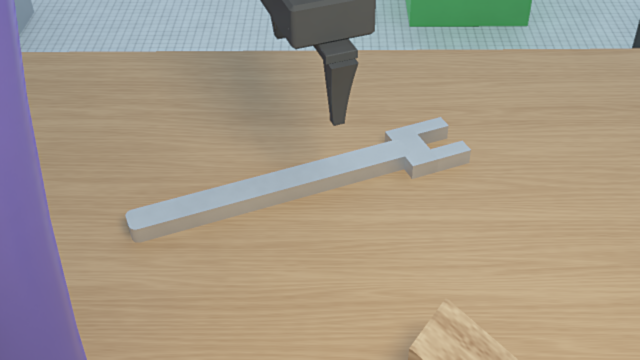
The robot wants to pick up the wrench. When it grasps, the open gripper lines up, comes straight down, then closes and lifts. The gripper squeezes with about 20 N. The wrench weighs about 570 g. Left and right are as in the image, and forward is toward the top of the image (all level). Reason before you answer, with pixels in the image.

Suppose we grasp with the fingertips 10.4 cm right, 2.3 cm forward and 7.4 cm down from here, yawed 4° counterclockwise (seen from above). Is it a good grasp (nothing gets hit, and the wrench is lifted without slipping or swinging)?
Open fingertips: [410, 104] and [484, 182]
Their height above the table: 0.6 cm
Way in: clear.
The fingers overlap it by 0.7 cm from their tips.
Width at the pads: 4.5 cm
Once gripped, the pads press on it head-on.
Weight: about 570 g
Center of mass: [316, 176], 10.7 cm horizontally from the middle of where it's gripped
That's more twist than the pads can resist.
Answer: No
